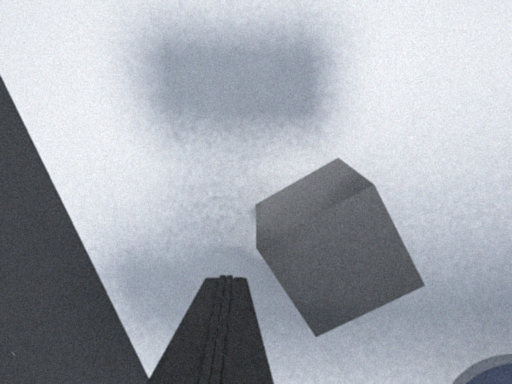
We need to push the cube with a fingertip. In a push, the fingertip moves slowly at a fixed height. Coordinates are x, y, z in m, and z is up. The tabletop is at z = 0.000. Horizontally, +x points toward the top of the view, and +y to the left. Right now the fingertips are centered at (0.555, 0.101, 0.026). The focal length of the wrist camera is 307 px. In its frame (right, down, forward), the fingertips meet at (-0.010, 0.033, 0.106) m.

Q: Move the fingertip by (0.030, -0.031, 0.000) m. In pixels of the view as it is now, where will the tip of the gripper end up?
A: (320, 206)

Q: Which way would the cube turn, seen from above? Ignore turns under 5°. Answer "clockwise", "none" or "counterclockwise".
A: clockwise
